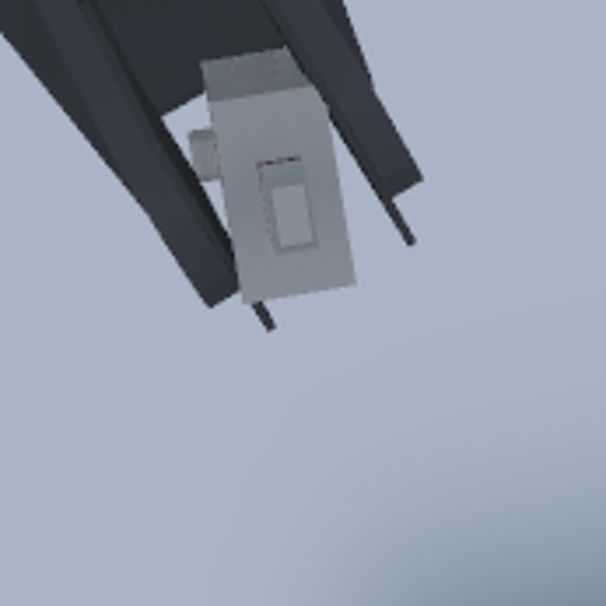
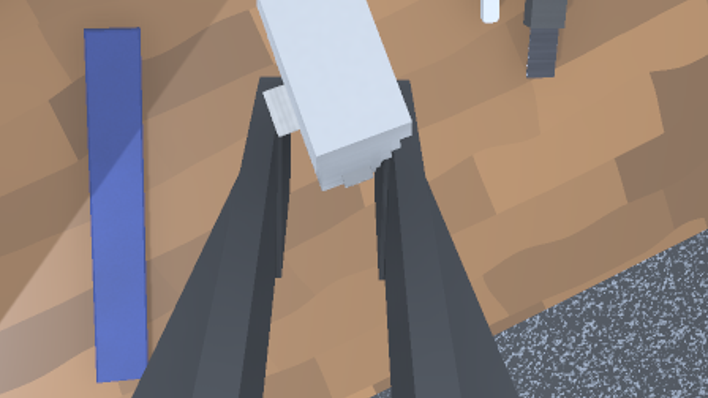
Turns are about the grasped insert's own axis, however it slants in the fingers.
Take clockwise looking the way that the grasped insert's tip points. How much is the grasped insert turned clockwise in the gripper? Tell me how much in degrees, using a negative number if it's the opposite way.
-21

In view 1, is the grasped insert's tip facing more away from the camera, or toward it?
toward

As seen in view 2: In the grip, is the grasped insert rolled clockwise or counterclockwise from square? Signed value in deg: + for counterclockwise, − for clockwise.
21
